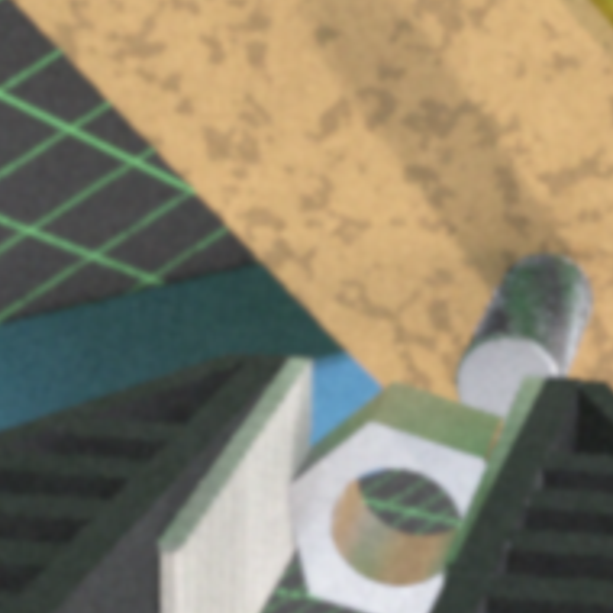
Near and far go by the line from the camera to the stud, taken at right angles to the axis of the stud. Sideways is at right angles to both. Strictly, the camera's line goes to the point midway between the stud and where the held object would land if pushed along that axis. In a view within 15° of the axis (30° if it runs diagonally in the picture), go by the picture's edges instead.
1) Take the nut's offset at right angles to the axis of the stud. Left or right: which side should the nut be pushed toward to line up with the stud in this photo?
right
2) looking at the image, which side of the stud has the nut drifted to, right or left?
left
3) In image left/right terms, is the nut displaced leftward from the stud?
Yes
